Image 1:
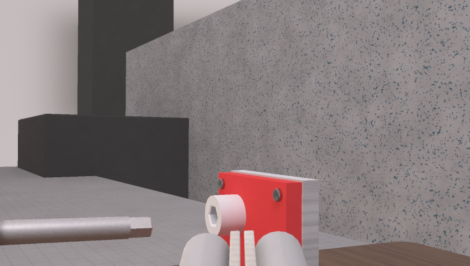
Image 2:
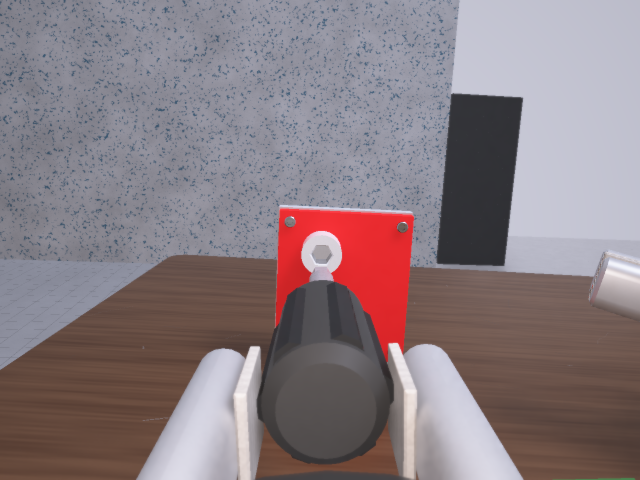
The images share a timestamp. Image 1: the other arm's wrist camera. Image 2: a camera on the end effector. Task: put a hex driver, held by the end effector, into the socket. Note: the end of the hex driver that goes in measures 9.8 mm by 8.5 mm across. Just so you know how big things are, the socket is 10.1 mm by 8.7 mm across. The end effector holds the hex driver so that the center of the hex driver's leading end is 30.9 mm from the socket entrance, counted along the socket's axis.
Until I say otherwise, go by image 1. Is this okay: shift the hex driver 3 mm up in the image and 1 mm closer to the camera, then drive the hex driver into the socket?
Not yet. Twist the hex driver 4° clockwise, as seen from its back end. Then make that move, and push it straight in.
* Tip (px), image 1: (149, 226)
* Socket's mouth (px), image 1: (212, 216)
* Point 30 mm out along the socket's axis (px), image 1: (151, 220)
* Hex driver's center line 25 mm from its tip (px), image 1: (92, 229)
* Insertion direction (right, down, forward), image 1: [0.89, 0.01, 0.45]
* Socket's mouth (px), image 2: (321, 255)
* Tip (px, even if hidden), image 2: (321, 276)
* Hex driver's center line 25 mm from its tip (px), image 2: (321, 290)
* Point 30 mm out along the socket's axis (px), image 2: (321, 269)
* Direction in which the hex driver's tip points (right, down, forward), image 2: [0.00, -0.14, 0.99]
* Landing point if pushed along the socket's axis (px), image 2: (321, 261)
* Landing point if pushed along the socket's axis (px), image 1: (212, 221)
